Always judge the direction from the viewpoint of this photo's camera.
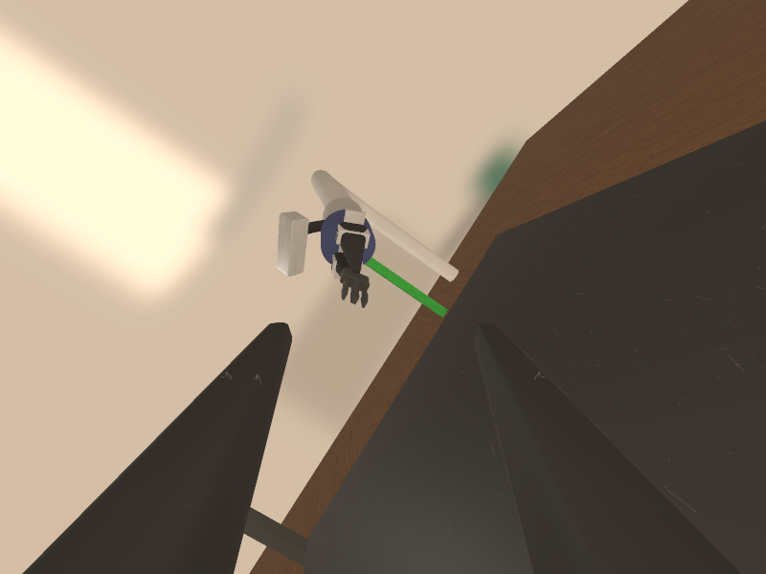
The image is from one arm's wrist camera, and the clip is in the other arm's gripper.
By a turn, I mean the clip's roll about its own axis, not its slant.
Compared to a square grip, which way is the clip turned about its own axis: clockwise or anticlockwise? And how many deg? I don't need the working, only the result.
15° clockwise
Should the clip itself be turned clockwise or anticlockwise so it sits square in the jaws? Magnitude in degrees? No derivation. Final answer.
15° anticlockwise
